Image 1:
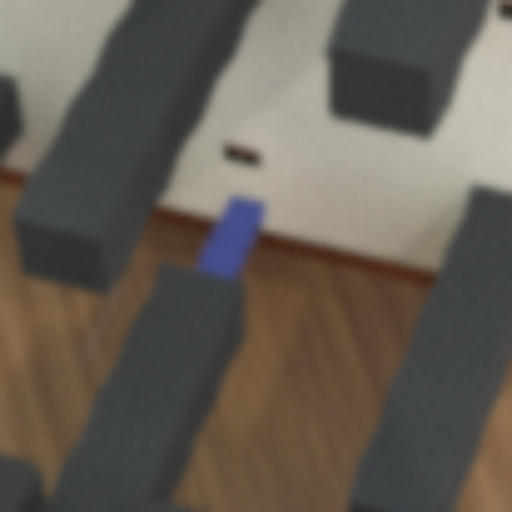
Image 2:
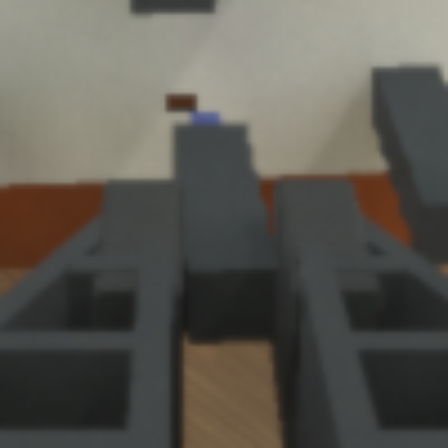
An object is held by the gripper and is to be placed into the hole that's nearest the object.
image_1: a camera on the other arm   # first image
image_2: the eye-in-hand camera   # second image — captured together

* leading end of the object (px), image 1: (248, 205)
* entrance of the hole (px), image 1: (242, 155)
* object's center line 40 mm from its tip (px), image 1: (126, 467)
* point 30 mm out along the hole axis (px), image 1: (147, 349)
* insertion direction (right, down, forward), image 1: [0.31, -0.72, 0.62]
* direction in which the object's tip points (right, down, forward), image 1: [0.28, -0.69, 0.67]
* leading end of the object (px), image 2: (204, 120)
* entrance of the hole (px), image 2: (181, 103)
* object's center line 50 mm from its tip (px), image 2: (225, 265)
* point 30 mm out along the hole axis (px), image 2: (181, 189)
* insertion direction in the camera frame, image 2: [0.00, -0.47, 0.88]
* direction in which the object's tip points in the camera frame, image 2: [-0.03, -0.41, 0.91]
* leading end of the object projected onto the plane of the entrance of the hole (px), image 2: (204, 102)
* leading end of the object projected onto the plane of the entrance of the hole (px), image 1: (269, 161)

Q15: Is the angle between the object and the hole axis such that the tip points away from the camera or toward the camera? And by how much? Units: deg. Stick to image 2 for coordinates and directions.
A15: away, 4°

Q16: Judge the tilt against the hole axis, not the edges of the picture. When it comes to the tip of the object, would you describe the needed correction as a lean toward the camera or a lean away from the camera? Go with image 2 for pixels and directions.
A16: Toward

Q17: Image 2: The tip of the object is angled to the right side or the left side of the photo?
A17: It is angled to the left side.

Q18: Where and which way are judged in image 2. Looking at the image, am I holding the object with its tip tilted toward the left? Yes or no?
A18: Yes

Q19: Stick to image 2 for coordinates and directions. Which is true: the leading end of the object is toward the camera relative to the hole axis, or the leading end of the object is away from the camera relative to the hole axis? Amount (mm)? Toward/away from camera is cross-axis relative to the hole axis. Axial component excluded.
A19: 0 mm

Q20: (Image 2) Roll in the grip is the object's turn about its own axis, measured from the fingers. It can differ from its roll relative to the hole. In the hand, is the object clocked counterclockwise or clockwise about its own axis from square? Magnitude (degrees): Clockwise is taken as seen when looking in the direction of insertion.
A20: Unclear from this view: somewhere between 13° clockwise and 27° counterclockwise. A closer look or another angle would help.

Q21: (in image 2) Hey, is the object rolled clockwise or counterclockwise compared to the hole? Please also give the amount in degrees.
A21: Unclear from this view: probably between 10° clockwise and 30° counterclockwise. A closer look or another angle would help.

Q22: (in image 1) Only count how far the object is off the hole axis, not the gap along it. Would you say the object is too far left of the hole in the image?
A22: No
